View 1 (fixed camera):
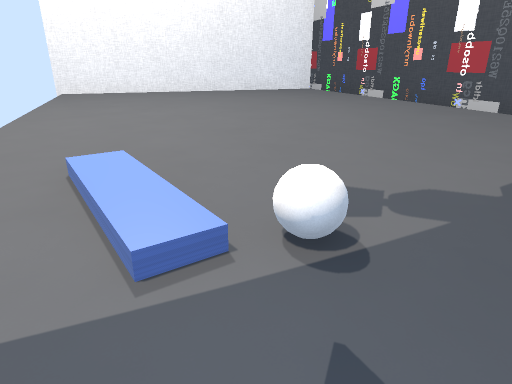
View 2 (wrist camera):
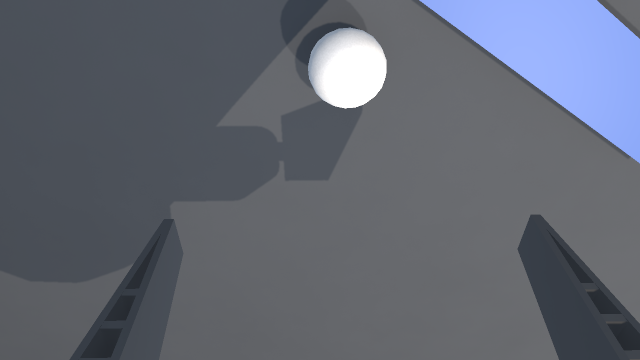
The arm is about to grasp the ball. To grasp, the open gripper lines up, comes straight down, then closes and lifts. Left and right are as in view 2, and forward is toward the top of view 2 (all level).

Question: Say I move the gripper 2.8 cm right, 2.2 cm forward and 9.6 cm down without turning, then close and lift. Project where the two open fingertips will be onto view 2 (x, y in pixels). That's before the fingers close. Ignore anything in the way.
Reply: [286, 29] and [524, 27]

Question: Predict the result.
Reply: The fingers miss it, and close on air.

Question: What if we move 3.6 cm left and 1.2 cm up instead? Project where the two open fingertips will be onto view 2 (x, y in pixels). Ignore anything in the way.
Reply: [29, 271] and [402, 267]

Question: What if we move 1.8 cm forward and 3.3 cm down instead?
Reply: [190, 118] and [503, 114]

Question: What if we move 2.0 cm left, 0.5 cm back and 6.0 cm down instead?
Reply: [163, 132] and [416, 129]

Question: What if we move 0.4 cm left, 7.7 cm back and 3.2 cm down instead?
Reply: [218, 305] and [441, 302]

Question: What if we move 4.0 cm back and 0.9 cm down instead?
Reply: [206, 297] and [483, 293]

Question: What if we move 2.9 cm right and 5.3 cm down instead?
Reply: [287, 131] and [551, 128]
